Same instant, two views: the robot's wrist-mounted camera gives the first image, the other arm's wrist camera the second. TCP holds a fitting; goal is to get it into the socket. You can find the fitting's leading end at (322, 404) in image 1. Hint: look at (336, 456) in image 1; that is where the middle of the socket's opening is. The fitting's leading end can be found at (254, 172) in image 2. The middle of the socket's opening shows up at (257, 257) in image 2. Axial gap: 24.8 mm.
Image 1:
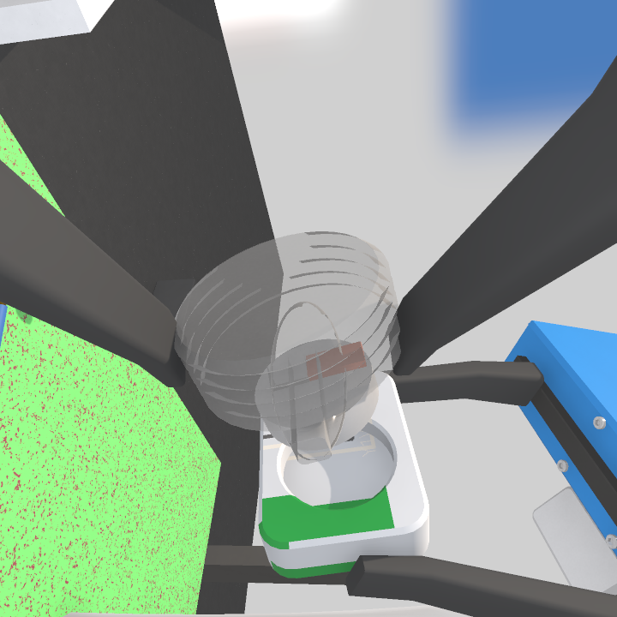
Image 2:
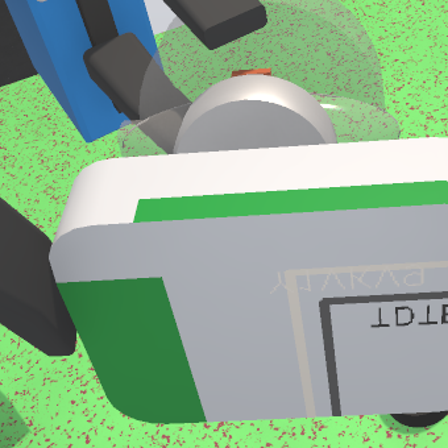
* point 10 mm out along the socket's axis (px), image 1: (332, 434)
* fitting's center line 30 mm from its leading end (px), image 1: (288, 319)
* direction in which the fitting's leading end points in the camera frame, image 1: [0.29, 0.78, 0.56]
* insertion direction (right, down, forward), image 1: [0.13, 0.81, 0.57]
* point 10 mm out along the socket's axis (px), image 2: (260, 217)
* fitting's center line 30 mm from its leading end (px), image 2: (265, 105)
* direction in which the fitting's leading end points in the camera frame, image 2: [-0.02, 0.57, -0.82]
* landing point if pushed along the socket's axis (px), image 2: (245, 264)
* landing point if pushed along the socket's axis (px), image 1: (332, 463)
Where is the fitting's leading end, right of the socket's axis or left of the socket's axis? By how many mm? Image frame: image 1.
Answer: left, 2 mm
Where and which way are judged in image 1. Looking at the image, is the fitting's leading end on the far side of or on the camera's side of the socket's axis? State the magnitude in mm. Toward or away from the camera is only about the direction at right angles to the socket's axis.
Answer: camera's side, 2 mm
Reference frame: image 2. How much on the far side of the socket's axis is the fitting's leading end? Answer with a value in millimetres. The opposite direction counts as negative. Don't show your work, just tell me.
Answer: +2
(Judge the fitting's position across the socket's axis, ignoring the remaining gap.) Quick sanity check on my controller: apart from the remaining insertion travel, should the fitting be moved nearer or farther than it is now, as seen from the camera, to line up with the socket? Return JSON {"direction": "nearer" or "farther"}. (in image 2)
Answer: {"direction": "nearer"}
